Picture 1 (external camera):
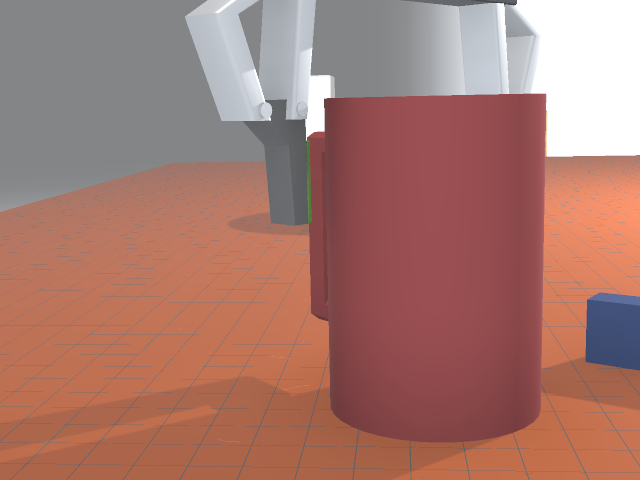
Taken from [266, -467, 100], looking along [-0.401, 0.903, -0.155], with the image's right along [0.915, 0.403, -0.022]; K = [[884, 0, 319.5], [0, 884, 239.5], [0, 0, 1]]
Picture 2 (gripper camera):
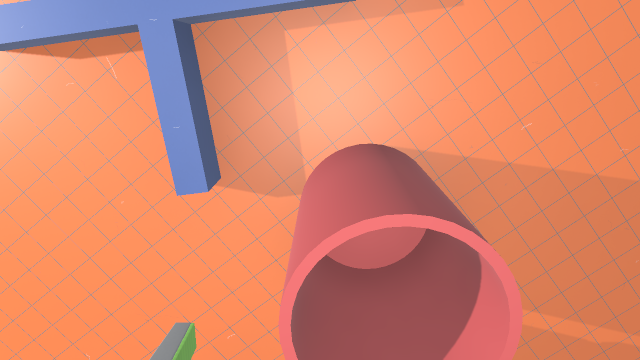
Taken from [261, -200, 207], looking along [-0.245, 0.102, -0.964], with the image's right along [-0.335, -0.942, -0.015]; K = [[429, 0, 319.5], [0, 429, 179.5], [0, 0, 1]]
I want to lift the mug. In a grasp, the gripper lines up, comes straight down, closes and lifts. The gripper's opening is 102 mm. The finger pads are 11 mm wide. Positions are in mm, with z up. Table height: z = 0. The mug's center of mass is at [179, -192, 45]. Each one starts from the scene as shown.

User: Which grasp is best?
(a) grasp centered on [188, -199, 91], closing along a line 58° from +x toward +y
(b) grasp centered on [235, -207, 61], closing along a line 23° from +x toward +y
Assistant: (a)

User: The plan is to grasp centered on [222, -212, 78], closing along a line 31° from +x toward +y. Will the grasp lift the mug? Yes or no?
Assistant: No

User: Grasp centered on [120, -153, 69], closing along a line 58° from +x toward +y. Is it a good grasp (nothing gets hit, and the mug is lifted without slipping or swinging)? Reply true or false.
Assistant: false

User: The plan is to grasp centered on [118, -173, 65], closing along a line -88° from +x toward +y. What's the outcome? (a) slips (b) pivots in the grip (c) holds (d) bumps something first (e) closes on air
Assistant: e

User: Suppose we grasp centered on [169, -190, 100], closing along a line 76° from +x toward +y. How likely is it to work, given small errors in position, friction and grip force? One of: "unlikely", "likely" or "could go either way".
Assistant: could go either way
